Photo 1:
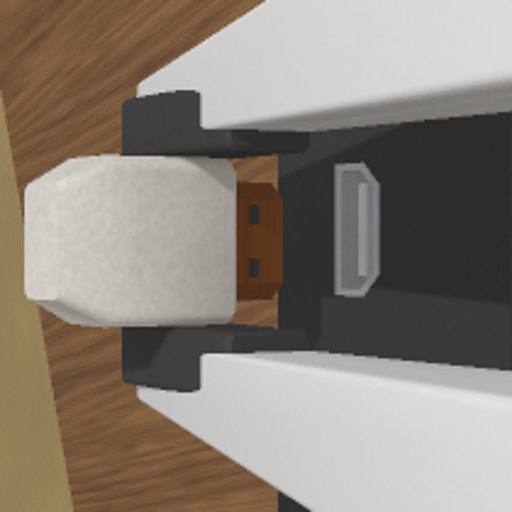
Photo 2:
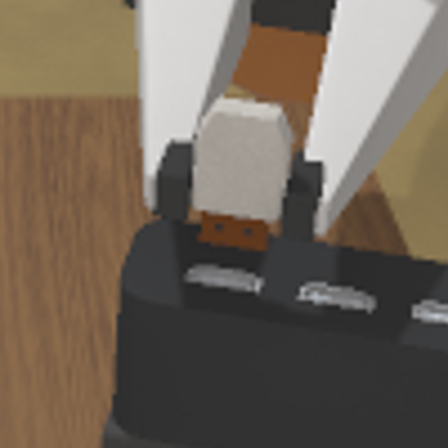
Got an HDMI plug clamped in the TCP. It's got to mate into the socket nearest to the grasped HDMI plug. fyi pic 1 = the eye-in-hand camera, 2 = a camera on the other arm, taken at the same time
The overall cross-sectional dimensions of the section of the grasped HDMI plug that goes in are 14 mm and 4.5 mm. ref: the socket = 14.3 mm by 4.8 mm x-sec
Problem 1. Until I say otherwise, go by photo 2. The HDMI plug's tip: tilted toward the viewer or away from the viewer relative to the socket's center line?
toward

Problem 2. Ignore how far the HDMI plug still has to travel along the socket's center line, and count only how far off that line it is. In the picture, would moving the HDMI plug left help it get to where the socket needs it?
Yes

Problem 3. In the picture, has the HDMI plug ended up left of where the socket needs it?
No

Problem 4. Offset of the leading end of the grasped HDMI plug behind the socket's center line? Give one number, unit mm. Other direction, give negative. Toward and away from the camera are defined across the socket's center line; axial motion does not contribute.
-2

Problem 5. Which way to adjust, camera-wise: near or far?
Far.
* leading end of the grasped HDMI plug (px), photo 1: (270, 241)
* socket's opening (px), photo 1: (357, 229)
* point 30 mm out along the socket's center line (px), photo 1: (144, 228)
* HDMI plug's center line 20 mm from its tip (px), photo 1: (129, 241)
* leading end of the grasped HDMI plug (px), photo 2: (233, 241)
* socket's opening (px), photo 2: (224, 277)
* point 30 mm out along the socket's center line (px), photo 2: (236, 158)
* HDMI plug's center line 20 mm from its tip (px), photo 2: (242, 158)
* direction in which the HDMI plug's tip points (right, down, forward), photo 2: [-0.04, 0.83, 0.55]
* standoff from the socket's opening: 11 mm
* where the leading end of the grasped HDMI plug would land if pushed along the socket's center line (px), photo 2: (229, 283)
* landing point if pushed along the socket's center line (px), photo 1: (344, 241)

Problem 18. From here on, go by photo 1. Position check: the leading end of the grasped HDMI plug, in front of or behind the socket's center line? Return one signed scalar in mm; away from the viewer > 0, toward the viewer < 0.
2

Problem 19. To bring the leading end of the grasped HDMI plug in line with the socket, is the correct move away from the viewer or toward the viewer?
toward
